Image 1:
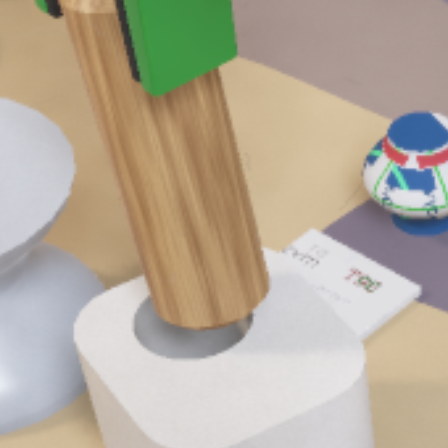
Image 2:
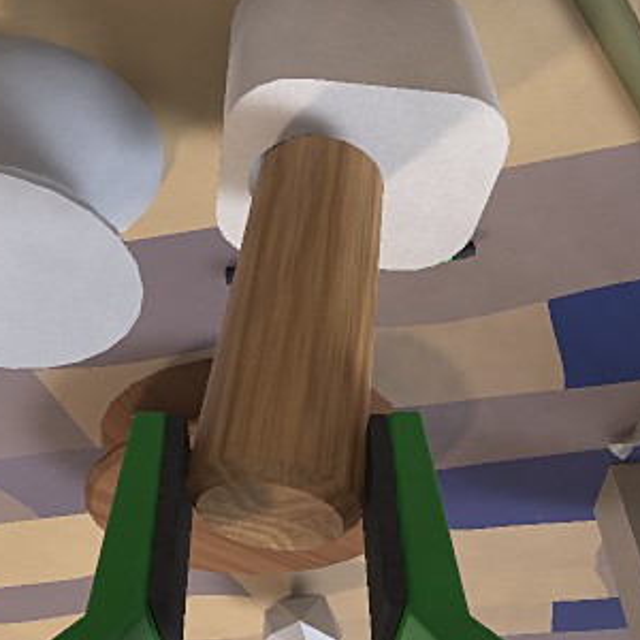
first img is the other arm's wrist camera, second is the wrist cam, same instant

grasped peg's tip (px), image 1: [214, 301]
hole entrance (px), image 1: [193, 318]
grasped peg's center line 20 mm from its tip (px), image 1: [187, 202]
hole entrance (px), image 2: [310, 184]
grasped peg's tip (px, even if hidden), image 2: [321, 177]
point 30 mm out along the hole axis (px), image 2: [316, 318]
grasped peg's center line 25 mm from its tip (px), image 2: [304, 288]
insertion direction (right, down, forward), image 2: [0.00, -0.70, 0.71]
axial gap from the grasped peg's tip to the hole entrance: 3 mm
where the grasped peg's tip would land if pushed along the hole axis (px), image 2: [320, 167]
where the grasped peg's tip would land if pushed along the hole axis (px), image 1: [216, 313]
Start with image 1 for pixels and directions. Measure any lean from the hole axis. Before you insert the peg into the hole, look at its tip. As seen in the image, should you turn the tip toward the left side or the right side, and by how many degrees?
The left side, 4 degrees
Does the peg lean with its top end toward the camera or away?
away
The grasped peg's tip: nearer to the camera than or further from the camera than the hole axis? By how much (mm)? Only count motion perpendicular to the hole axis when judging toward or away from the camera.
0 mm
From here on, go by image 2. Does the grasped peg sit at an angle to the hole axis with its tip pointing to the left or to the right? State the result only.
right
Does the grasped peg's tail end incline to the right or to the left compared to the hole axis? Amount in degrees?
8° left
